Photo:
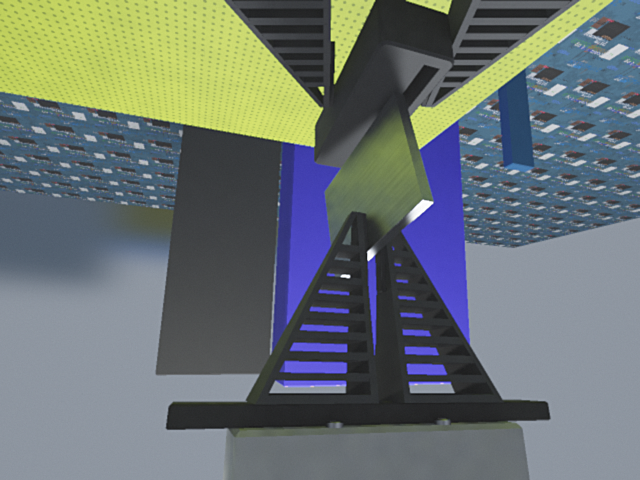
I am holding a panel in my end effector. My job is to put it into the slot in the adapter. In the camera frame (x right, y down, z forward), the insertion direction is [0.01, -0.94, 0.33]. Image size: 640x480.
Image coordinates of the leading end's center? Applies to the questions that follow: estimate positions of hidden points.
(358, 149)
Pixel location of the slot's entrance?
(388, 123)
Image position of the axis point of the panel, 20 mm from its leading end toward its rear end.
(365, 190)
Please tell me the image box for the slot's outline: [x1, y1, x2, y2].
[352, 65, 439, 163]
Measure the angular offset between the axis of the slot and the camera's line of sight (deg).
54.2
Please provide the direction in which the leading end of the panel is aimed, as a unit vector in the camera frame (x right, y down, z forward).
[-0.10, -0.87, 0.48]
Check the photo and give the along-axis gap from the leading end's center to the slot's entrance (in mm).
5.8
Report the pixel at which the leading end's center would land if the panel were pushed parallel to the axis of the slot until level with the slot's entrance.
(358, 137)
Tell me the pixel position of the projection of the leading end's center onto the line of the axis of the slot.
(389, 136)
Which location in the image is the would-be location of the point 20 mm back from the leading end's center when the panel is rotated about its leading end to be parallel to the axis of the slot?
(359, 194)
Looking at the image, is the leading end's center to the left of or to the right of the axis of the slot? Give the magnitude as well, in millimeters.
12.0 mm left
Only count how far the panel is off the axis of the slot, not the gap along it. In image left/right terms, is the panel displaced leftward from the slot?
Yes
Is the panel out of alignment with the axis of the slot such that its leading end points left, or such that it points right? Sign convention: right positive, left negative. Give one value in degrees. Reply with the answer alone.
-7.2
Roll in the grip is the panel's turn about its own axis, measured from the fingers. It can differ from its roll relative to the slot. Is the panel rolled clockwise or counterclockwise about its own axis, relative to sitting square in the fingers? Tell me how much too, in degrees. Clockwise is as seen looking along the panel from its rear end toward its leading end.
6.3° clockwise
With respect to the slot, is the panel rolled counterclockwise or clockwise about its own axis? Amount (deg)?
6.6° clockwise
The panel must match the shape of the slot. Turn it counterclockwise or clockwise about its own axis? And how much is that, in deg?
6.6° counterclockwise
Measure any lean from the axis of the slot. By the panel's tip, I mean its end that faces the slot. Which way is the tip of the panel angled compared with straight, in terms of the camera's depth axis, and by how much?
Away from the camera, 8.4°
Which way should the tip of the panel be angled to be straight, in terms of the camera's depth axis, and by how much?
Toward the camera, 8.4°
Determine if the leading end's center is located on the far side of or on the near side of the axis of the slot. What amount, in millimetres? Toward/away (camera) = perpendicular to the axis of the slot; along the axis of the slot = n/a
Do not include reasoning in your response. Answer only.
7.8 mm to the far side
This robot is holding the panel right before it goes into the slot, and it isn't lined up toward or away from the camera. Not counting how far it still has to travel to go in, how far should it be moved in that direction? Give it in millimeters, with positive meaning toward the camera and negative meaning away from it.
+7.8 mm
